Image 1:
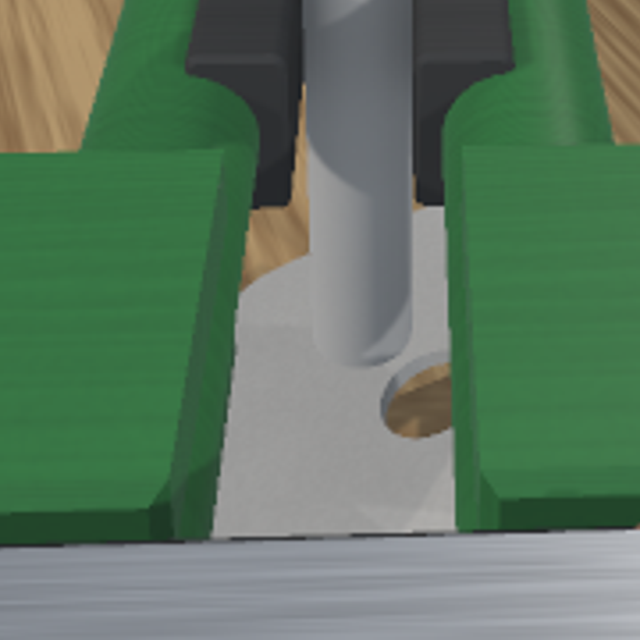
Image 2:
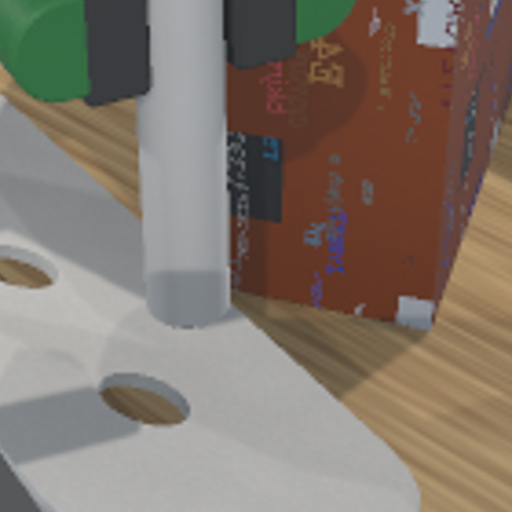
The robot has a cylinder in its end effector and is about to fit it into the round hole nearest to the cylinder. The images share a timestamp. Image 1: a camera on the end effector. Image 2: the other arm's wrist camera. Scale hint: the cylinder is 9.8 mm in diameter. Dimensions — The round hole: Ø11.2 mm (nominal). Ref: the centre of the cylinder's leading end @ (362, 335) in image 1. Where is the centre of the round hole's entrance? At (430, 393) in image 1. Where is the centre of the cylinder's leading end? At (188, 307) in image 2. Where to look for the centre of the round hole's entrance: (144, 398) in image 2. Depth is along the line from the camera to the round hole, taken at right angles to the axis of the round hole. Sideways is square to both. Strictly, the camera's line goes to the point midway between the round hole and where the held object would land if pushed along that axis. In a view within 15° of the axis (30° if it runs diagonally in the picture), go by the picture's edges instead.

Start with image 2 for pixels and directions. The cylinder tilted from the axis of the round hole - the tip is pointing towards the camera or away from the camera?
away

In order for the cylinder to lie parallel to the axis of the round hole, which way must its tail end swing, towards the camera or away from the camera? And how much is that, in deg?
away, 10 degrees

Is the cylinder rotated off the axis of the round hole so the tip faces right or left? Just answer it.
right

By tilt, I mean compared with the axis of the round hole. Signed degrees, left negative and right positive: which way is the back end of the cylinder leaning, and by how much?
-16°

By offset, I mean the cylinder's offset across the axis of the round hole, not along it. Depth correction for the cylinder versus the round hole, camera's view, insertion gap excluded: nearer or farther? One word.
nearer

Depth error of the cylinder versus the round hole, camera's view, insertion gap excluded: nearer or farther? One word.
farther
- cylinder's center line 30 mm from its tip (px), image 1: (359, 88)
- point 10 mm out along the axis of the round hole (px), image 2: (167, 326)
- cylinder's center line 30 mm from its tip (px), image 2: (180, 81)
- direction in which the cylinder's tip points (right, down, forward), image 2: [0.07, 0.88, 0.48]
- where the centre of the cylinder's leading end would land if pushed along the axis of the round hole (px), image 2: (162, 389)
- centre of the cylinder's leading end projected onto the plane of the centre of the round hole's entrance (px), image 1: (400, 415)

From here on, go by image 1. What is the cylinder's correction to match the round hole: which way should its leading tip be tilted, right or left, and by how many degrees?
Right, 18 degrees

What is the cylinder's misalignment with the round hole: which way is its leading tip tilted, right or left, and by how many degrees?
Left, 18 degrees
